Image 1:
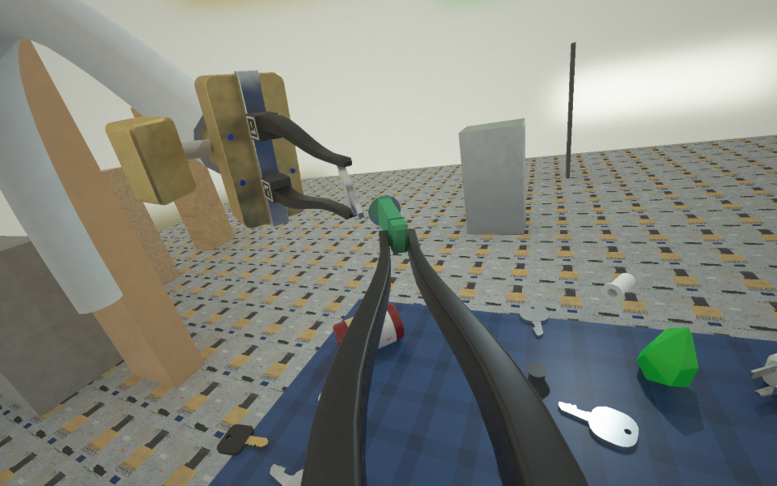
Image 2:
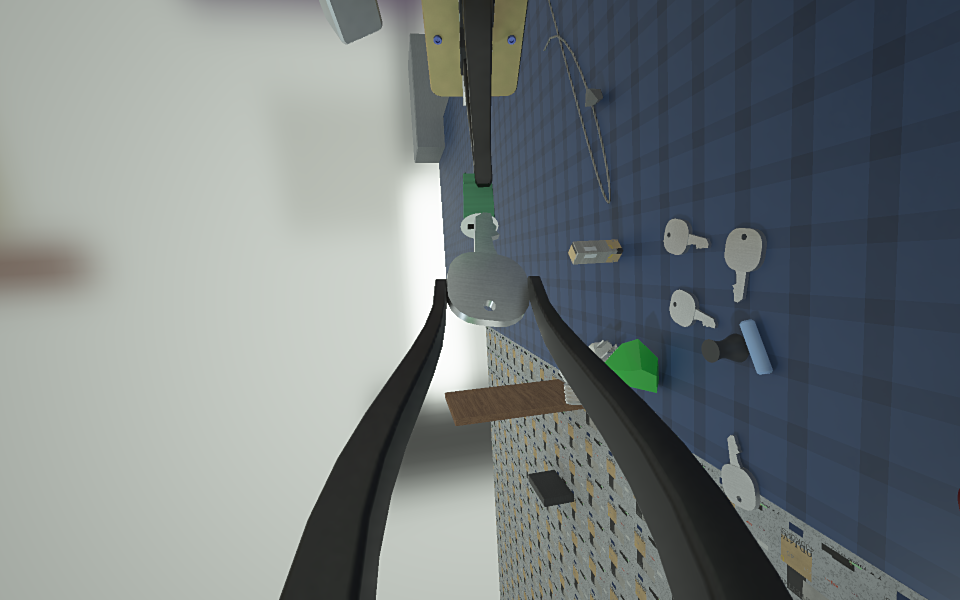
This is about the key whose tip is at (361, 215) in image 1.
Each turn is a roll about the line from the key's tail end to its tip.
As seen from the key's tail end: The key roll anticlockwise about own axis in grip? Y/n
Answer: no
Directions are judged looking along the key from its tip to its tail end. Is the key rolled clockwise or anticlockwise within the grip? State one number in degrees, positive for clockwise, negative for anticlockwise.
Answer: -11
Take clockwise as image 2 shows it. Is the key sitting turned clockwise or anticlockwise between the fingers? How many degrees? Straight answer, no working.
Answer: clockwise, 11 degrees
